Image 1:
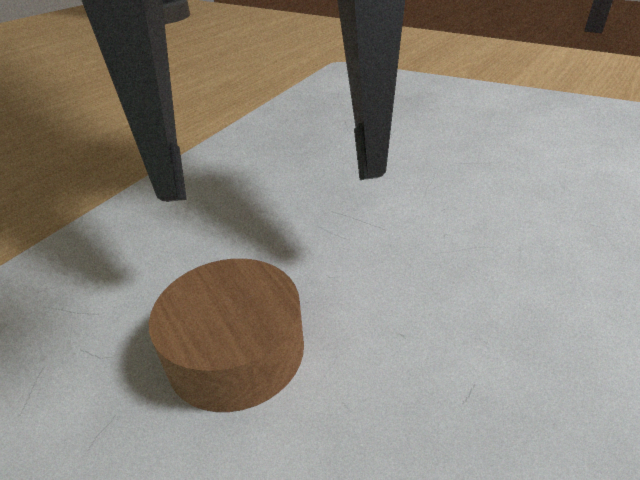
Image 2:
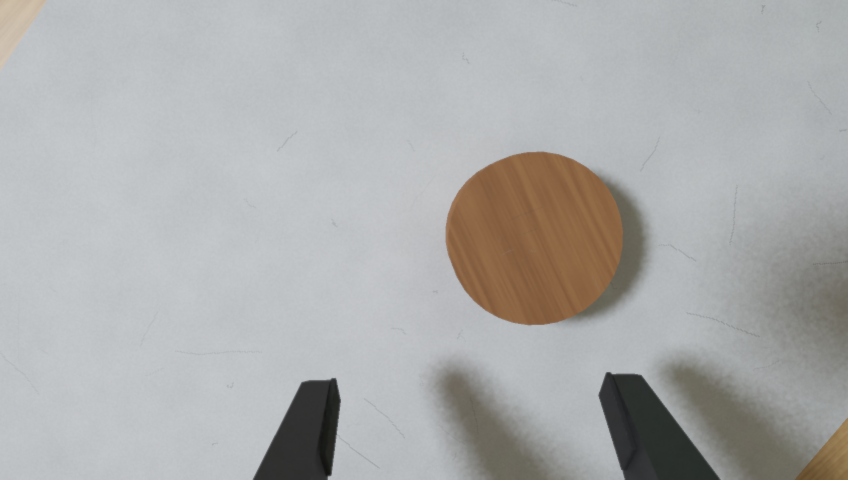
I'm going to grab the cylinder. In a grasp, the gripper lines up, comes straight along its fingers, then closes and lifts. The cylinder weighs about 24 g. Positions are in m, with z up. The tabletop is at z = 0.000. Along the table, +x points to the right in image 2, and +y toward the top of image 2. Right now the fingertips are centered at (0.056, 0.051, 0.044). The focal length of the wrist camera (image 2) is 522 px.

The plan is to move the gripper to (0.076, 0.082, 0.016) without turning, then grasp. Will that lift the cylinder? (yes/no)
yes

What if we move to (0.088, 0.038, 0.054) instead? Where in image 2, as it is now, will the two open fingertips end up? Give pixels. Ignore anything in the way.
(474, 464) and (757, 458)

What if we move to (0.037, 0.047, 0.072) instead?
(213, 462) and (549, 456)

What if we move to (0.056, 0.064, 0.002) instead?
(359, 301) and (557, 297)

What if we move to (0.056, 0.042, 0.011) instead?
(356, 378) and (564, 374)

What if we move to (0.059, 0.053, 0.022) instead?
(360, 353) and (585, 348)

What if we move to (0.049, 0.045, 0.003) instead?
(339, 361) and (536, 357)
